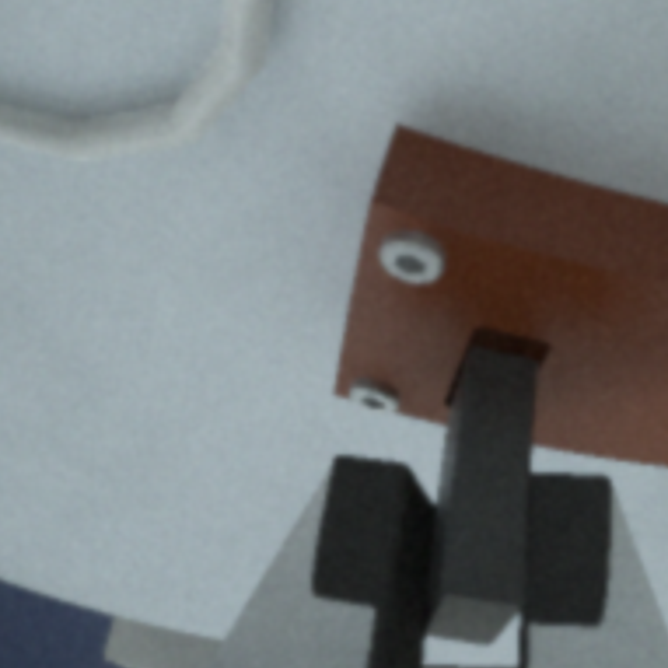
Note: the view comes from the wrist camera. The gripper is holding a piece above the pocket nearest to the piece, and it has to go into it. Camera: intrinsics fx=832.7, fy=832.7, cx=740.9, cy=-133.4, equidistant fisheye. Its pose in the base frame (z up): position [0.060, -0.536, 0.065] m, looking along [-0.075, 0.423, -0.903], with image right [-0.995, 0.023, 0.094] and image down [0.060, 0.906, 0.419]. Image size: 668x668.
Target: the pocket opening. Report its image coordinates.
(493, 378)

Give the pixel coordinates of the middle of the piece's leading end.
(489, 394)

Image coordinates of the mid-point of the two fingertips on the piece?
(479, 492)

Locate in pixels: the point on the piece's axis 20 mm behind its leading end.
(475, 536)

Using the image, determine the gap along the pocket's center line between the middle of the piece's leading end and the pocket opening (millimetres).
1.2

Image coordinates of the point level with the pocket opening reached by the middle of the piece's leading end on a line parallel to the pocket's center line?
(490, 386)

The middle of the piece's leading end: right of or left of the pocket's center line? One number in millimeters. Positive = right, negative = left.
-0.3

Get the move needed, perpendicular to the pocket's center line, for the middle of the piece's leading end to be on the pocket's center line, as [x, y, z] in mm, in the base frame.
[-0.9, -2.2, 0.0]

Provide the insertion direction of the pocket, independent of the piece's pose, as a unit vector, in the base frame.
[0.00, 0.00, -1.00]

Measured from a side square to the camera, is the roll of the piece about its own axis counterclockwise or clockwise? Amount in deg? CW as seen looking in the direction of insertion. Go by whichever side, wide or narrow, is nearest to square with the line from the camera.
7° clockwise

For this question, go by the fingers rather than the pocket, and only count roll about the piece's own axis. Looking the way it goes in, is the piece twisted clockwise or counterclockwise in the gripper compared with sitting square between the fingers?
It's twisted clockwise in the gripper.

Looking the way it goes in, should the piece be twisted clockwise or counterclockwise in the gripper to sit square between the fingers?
It should be twisted counterclockwise in the gripper.

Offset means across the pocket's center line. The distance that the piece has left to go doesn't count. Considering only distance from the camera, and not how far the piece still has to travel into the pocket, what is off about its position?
It is too far from the camera

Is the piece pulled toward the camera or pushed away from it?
pushed

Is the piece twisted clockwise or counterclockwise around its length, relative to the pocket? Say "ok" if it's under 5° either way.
ok

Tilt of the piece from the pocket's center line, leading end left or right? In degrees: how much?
0°
